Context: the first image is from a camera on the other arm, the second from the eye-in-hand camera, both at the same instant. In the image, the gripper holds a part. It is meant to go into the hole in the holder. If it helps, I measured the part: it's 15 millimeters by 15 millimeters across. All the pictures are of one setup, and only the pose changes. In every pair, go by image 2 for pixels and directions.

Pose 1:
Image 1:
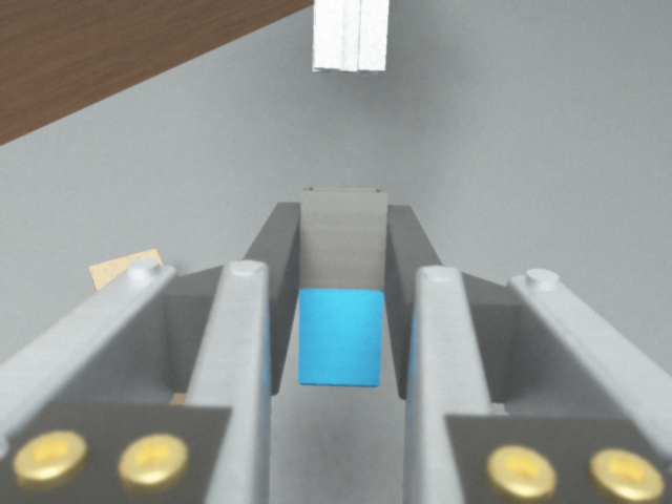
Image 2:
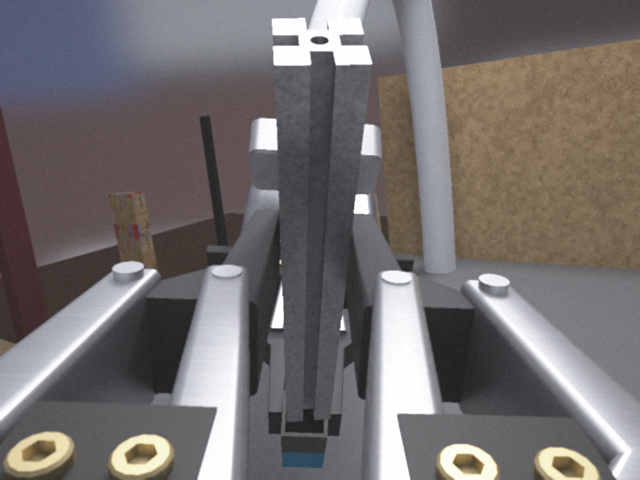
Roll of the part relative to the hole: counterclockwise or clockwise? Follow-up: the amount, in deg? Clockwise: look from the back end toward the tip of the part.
6 deg counterclockwise
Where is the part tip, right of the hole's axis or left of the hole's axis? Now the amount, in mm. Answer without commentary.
0.4 mm right

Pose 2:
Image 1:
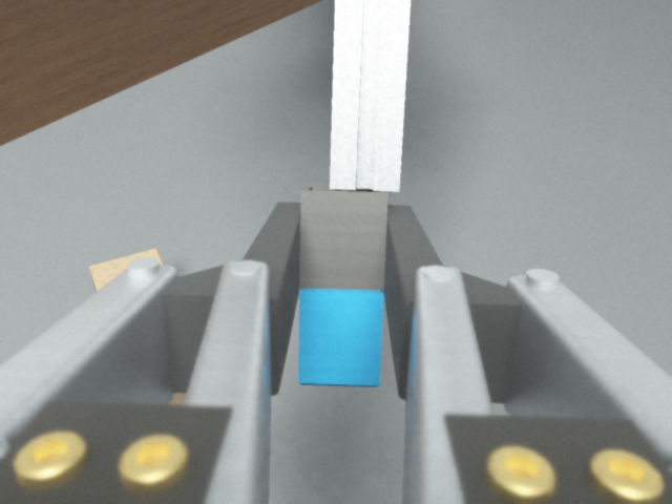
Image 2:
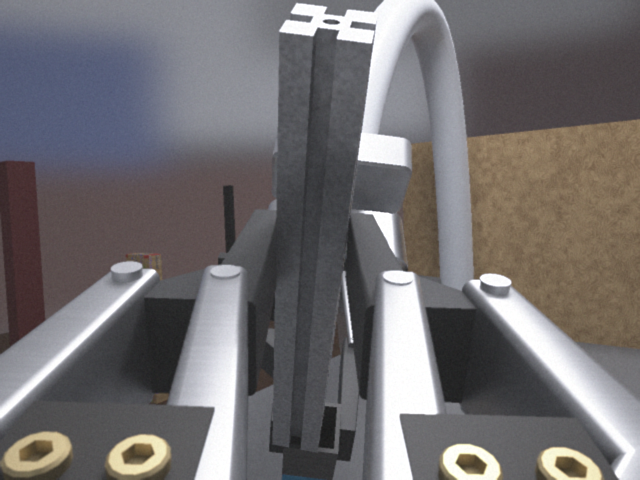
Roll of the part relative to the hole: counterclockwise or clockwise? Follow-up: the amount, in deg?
4 deg clockwise
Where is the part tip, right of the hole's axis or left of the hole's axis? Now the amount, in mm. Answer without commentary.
4.8 mm left

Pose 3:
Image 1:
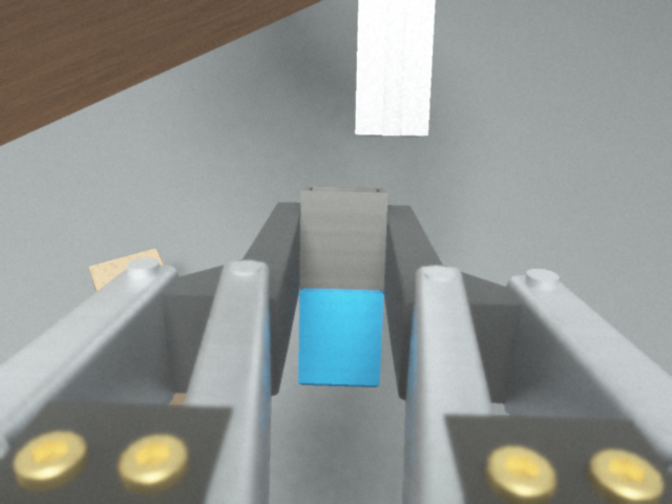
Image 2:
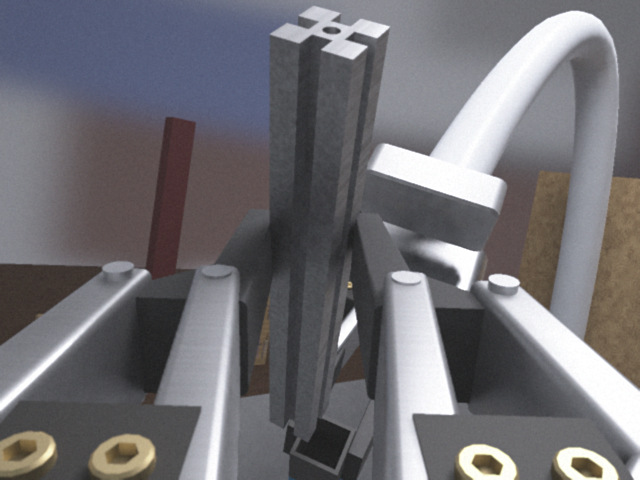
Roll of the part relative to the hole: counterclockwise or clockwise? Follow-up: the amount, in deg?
4 deg clockwise
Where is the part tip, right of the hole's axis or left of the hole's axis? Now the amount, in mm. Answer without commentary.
9.5 mm left

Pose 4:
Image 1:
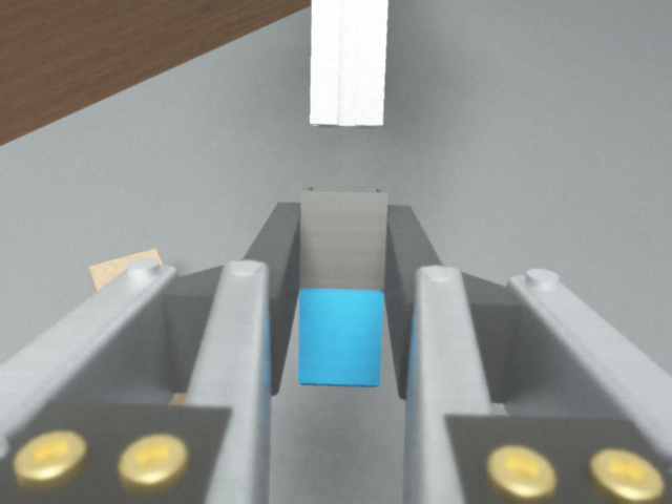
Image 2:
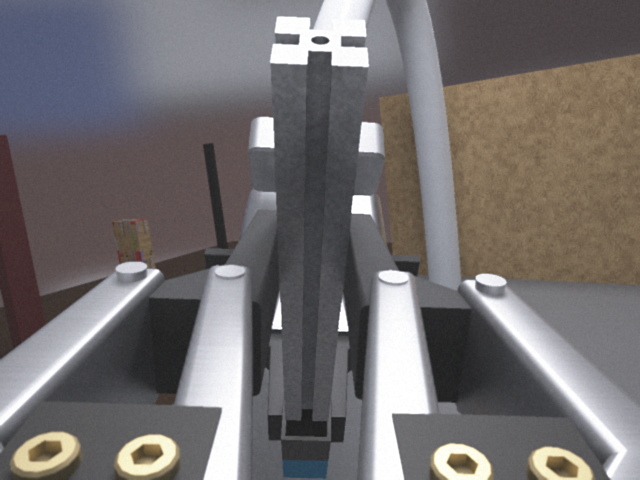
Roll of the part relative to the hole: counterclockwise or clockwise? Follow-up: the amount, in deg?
0 deg
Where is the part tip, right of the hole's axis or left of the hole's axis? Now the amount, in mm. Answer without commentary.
0.0 mm

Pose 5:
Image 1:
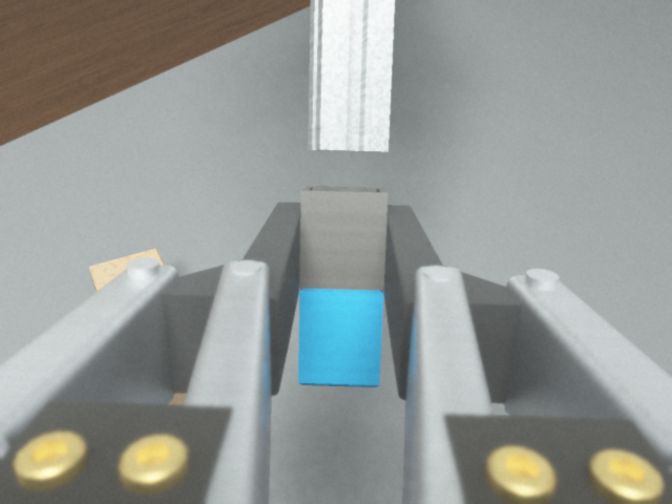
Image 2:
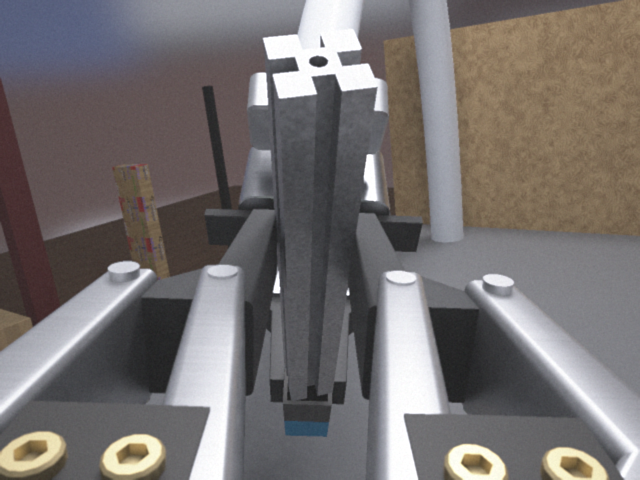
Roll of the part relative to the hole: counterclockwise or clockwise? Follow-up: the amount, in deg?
14 deg counterclockwise
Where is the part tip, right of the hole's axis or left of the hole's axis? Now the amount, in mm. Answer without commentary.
0.2 mm left

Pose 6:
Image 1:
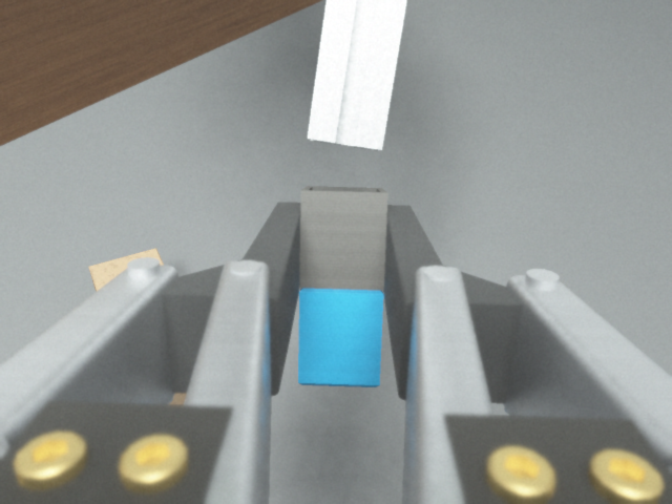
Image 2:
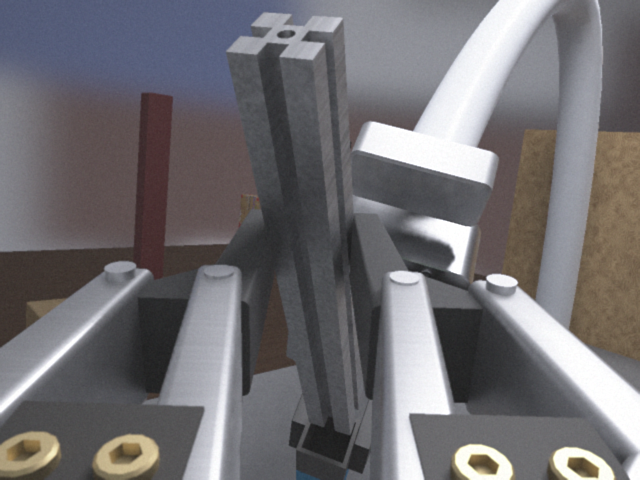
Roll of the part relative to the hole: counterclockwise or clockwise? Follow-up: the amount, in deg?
0 deg
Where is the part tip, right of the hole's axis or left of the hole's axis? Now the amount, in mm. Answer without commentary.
1.4 mm right
